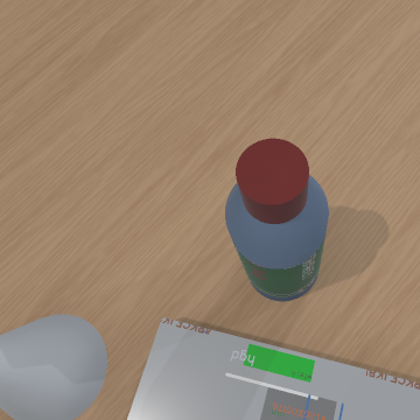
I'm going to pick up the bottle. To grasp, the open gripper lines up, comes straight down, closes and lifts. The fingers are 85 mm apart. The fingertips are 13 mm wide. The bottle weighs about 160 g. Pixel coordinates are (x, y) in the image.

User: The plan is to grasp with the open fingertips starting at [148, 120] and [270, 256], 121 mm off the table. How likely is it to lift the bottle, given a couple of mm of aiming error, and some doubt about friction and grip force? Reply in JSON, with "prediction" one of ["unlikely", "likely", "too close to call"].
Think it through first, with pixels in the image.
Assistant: Way in: clear.
The fingers overlap it by 23 mm from their tips.
They only catch its edge, so the first finger pushes it aside.
Answer: {"prediction": "unlikely"}
